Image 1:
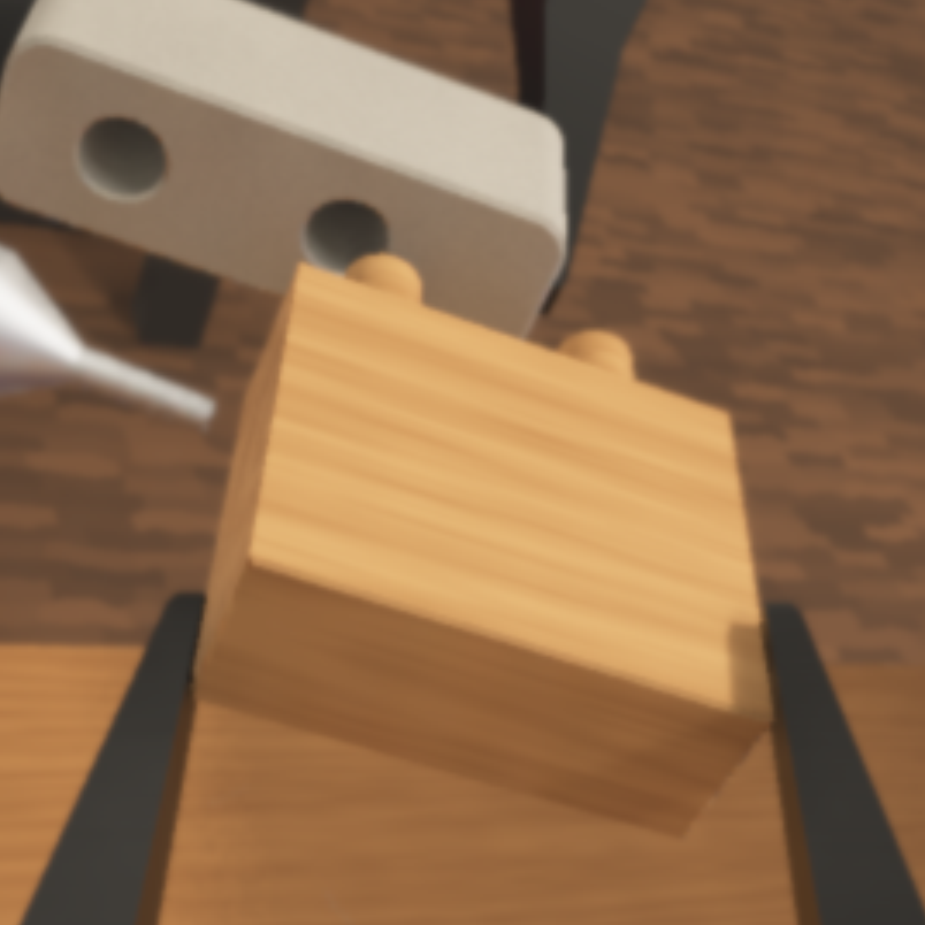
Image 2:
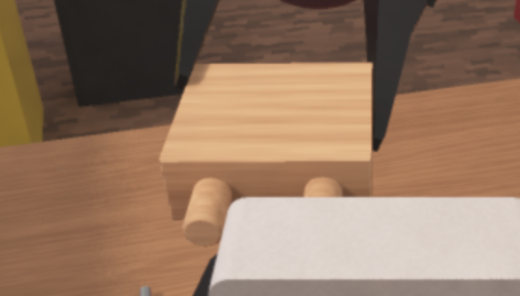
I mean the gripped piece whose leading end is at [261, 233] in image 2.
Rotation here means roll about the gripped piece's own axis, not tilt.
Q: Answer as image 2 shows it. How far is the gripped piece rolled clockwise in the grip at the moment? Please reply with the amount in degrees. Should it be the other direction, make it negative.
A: -21.9

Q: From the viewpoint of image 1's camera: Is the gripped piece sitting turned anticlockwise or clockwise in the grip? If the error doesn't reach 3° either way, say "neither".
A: Clockwise
